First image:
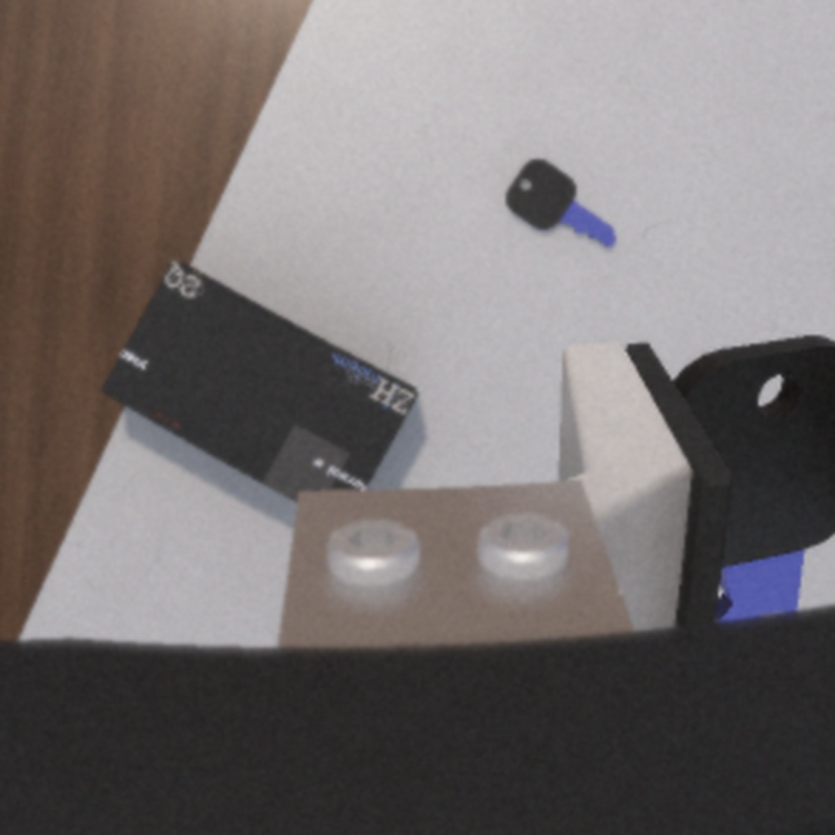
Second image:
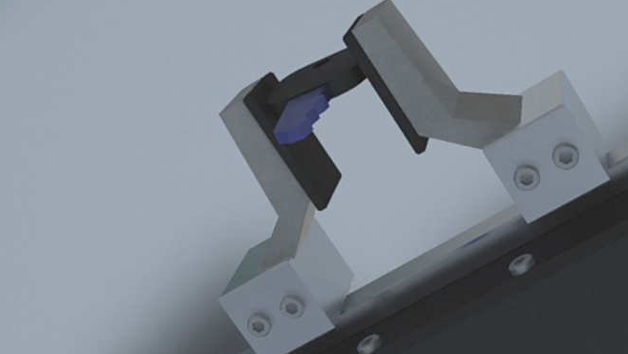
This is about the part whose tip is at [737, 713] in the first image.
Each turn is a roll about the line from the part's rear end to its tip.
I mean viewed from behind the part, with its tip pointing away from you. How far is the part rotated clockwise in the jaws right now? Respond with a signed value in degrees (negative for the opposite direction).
-8

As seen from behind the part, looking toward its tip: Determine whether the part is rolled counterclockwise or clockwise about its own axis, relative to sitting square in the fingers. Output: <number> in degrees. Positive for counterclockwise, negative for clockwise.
+8
